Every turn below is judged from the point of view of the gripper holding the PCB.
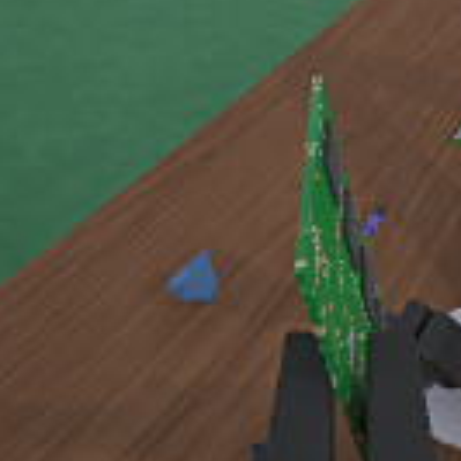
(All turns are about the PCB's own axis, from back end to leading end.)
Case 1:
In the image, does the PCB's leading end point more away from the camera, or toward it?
Away
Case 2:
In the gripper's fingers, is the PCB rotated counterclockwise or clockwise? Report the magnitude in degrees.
13° counterclockwise
